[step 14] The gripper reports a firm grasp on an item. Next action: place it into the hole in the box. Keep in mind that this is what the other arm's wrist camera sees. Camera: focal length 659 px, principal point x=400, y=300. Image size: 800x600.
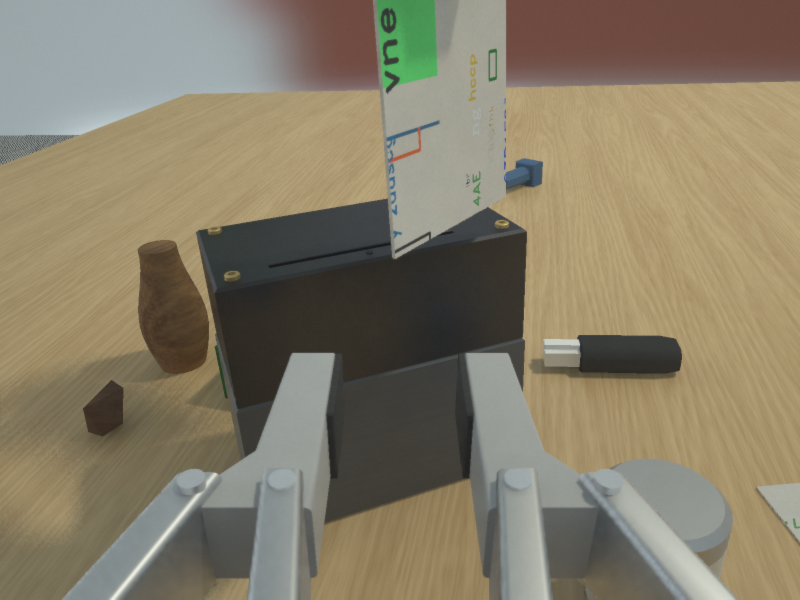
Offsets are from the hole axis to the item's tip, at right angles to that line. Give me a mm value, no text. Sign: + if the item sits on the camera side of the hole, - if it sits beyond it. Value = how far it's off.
13.1
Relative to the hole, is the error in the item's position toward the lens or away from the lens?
Toward the lens
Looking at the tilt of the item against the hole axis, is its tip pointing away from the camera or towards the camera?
towards
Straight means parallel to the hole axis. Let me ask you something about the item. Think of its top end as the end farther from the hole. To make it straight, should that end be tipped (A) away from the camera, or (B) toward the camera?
B
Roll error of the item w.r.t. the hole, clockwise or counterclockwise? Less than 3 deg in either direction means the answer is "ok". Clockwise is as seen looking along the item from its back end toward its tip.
counterclockwise
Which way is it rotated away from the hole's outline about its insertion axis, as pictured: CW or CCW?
CCW
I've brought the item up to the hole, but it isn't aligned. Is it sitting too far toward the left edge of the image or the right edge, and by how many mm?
The right edge, 24.9 mm
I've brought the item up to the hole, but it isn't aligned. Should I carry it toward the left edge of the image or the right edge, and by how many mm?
The left edge, 24.9 mm
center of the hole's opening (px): x=365, y=248
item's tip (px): x=455, y=224
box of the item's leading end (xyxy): [395, 198, 503, 257]
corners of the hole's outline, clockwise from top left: x=269, y=264, x=450, y=230, x=453, y=232, x=270, y=267
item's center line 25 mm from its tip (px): x=452, y=127
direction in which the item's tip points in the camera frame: [0.07, 0.91, 0.42]
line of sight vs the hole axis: 68 deg
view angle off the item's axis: 71 deg
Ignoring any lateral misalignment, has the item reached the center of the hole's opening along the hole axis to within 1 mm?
no
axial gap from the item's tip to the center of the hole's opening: 1.06 cm
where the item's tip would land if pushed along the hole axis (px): x=455, y=262
